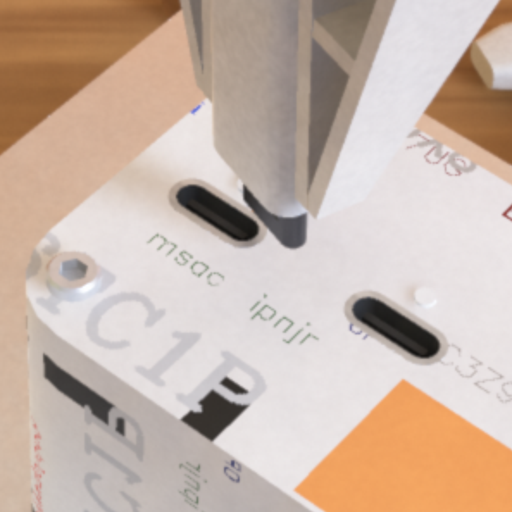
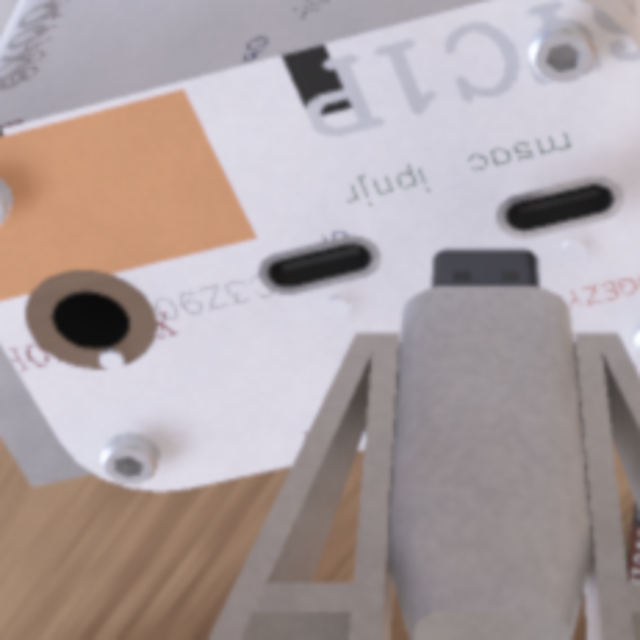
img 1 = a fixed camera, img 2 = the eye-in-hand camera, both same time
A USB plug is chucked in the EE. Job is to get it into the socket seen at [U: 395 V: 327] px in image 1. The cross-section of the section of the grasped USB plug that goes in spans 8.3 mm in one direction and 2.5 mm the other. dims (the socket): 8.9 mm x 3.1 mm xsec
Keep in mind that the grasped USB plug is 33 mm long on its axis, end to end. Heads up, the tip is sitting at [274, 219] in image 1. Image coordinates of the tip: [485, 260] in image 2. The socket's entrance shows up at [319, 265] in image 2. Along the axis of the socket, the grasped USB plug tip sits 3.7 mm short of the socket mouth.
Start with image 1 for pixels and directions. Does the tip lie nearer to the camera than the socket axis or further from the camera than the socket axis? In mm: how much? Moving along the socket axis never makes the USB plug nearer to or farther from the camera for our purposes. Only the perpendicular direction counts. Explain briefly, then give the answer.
Image 1: tip at [274, 219], socket at [395, 327]
Image 2: tip at [485, 260], socket at [319, 265]
Let g be the gap along the axis, d the offset away from image 1's camera, and s the offset to the right in image 1
s ≈ -11.8 mm
In image 1 it looks 7.9 mm out along the axis: 0.63 g + 0.77 d + 0.03 s = 7.9
In image 2 it looks 12.7 mm across the axis (right is positive): 0.86 d - 0.51 s = 12.7
Solving: g = 3.6 mm, d = 7.8 mm
=> 7.8 mm further
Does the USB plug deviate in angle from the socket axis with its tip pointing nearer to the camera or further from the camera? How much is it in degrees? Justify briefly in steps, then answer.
If it were straight, the USB plug would be seen about 41° from end-on
It's seen about 41° from end-on
Its rear end leans 41 - 41 = 0°
=> 0 degrees
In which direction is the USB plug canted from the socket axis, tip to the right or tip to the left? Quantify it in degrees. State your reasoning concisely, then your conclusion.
Tip at [274, 219]
20 mm back along its center line: [277, 62]
If it were straight, that would be at [288, 60]
The difference has a component of 10.8 px to the left
At about 12.03 px/mm, that's 10.8 / 12.03 = 0.9 mm
Its rear end leans asin(0.9 / 20) = 3° that way, so its tip points to the right
=> 3 degrees right
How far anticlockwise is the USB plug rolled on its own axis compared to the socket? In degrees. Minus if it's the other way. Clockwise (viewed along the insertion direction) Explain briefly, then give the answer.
Across its tip, its midline runs from [262, 224] to [286, 213]
Matched to the socket, that would run from [265, 227] to [283, 210]
So it's rolled about 18° clockwise
=> -18
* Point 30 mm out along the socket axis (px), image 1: [431, 89]
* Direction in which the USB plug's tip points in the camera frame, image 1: [0.00, 0.67, 0.75]
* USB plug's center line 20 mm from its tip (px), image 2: [488, 463]
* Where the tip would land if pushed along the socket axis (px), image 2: [485, 227]
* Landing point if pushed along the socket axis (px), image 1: [272, 245]
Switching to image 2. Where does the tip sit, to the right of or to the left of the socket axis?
Right
